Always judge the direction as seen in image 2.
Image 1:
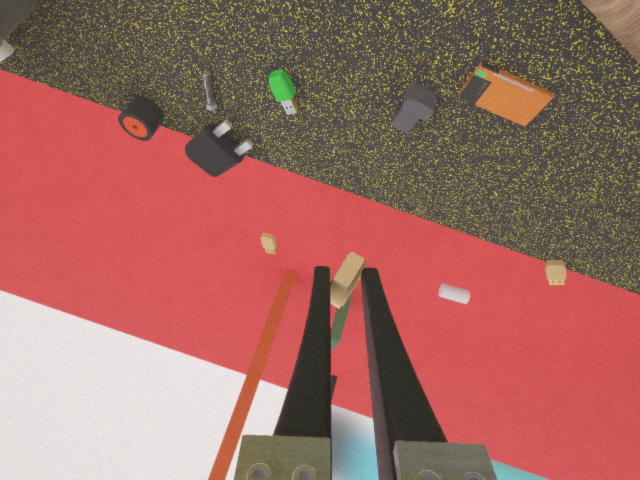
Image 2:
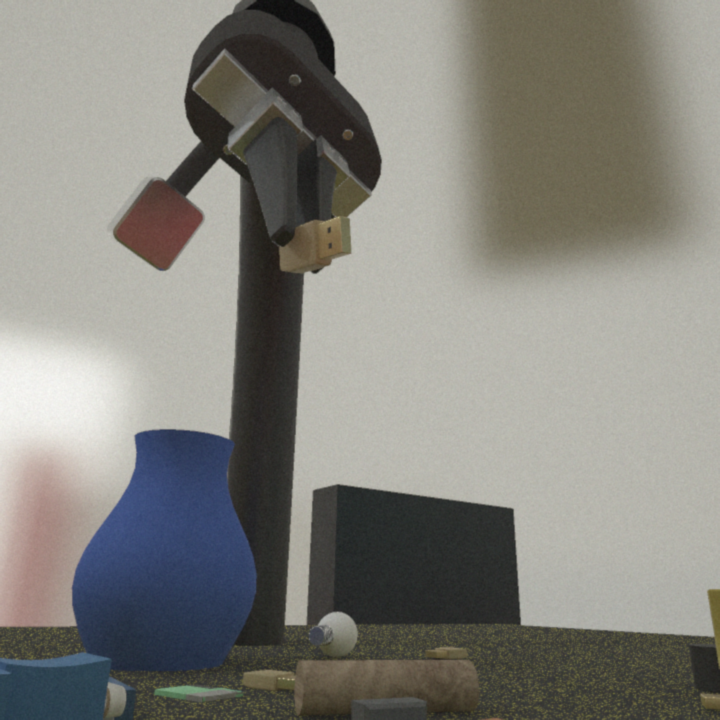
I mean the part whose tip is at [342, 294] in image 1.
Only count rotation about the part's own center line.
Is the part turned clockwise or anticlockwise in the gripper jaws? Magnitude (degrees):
Anticlockwise, 29.7°

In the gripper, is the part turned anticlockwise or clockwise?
Anticlockwise
